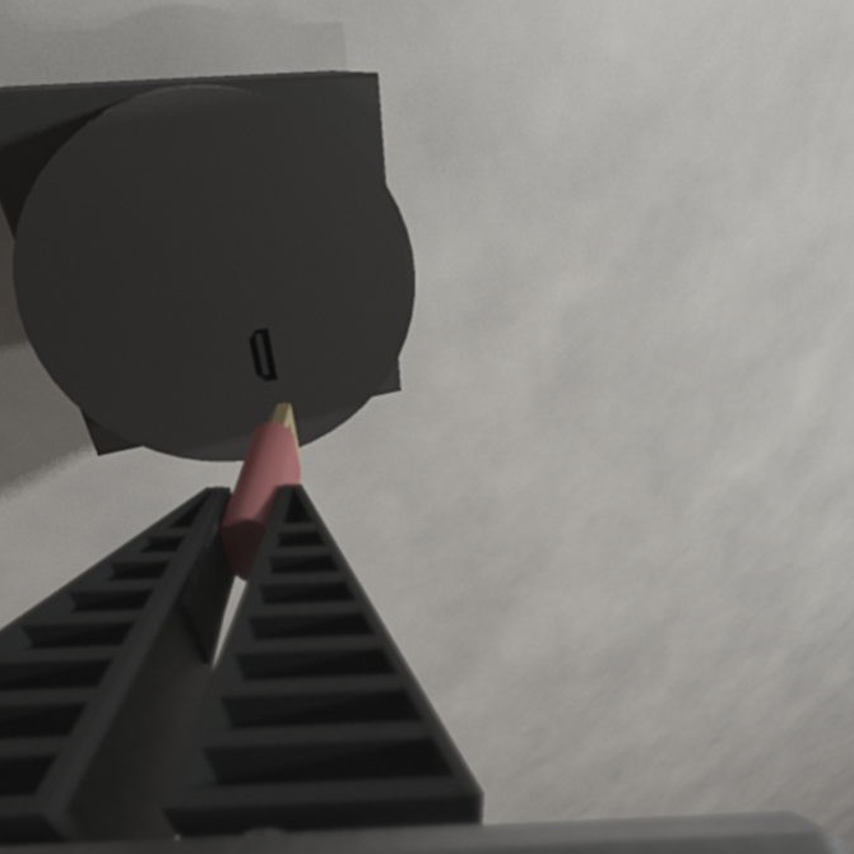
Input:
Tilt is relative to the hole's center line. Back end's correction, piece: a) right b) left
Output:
a
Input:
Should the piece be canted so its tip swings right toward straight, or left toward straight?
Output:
Left
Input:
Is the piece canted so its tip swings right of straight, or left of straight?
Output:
Right
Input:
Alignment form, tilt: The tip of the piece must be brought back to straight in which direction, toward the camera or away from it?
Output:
The tip must be brought back 2° away from the camera.
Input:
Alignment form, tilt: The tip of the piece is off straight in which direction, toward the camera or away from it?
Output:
The tip is off straight by 2° toward the camera.
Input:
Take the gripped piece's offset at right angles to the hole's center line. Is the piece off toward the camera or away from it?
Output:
away
